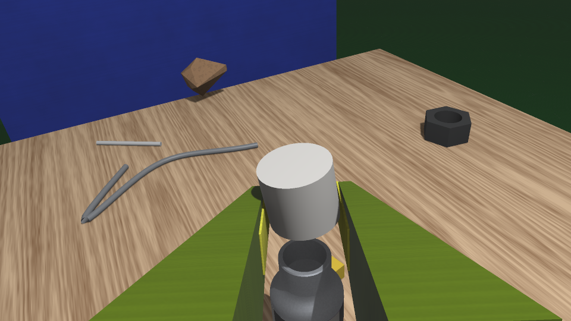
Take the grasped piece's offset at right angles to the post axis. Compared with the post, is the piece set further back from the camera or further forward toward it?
Further back
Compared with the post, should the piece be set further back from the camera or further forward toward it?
Further forward
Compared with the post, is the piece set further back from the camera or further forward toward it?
Further back
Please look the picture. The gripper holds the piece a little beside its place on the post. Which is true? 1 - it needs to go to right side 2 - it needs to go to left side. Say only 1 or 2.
2
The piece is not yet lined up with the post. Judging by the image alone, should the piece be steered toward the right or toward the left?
Toward the left
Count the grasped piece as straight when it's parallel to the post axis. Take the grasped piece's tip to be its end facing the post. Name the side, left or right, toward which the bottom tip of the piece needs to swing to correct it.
left
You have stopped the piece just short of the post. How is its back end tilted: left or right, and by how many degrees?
Left, 7°
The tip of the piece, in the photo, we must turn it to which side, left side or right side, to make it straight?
left
